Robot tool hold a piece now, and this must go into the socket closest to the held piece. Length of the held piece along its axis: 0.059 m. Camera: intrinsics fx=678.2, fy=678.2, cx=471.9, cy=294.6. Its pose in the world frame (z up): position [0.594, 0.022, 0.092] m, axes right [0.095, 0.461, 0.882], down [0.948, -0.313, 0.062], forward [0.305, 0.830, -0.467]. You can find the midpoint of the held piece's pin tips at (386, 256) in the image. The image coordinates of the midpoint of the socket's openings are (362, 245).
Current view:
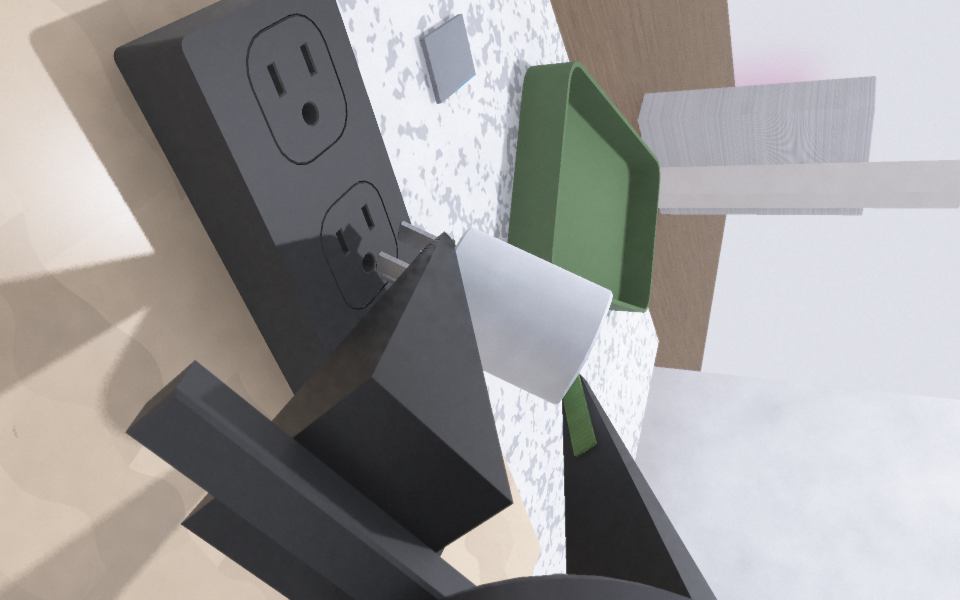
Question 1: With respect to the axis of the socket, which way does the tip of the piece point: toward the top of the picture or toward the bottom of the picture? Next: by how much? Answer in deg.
23° up
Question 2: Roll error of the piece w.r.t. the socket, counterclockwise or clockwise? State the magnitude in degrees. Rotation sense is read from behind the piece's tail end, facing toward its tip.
6° counterclockwise
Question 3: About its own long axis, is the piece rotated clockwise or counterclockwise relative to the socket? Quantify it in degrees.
6° counterclockwise
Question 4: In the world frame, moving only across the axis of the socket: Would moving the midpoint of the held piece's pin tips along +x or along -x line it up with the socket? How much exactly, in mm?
3 mm -x
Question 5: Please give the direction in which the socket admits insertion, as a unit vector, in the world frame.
[0.00, 0.00, -1.00]
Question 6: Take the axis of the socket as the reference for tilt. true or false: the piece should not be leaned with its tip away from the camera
false
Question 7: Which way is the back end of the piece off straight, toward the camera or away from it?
Away from the camera, by 21°.
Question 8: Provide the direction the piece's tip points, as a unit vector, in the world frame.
[-0.46, -0.22, -0.86]
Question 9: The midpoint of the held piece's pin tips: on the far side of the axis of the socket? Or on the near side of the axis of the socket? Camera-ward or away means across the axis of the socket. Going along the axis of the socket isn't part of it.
Far side
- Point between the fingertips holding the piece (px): (510, 314)
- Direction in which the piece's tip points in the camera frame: [-0.90, -0.42, 0.08]
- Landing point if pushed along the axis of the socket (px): (365, 255)
